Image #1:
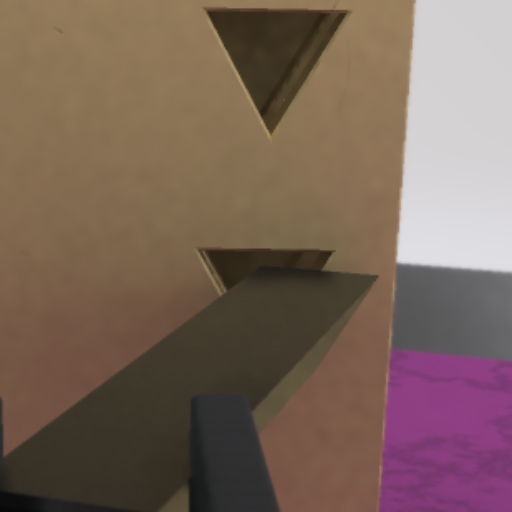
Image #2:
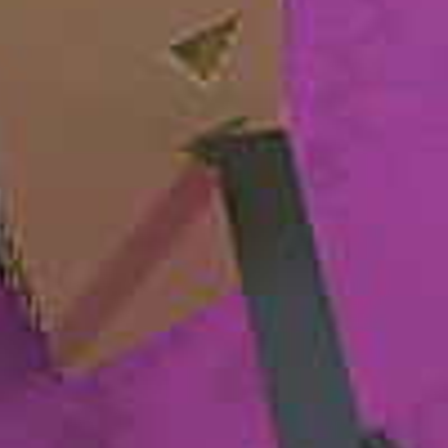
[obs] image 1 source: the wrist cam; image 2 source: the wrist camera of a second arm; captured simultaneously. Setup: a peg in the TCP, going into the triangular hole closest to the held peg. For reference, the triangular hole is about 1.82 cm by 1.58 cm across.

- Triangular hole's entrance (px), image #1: (264, 289)
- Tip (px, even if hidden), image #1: (320, 302)
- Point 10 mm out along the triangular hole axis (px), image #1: (271, 307)
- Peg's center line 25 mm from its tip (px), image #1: (270, 350)
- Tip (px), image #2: (249, 142)
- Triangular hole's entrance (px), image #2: (213, 146)
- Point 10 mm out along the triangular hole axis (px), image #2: (237, 179)
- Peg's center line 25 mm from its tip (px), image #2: (271, 242)
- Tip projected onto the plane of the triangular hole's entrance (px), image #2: (242, 134)
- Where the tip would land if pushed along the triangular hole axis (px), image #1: (317, 298)
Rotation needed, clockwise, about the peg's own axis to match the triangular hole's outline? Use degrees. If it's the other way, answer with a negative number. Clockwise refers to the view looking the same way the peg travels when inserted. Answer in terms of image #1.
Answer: +1
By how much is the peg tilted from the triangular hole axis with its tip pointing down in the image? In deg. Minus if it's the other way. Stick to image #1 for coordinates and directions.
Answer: -1
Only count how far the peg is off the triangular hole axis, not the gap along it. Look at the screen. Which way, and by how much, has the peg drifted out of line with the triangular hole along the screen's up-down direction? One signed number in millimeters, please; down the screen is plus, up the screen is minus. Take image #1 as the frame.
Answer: +1.2 mm
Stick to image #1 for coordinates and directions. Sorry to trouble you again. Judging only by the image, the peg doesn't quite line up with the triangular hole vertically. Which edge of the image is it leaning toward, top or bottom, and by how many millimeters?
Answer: Bottom, 1.2 mm
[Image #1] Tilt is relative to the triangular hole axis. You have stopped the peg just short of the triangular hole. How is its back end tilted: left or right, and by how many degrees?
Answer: Left, 21°
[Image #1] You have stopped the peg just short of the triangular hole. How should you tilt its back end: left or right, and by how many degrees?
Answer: Right, 21°
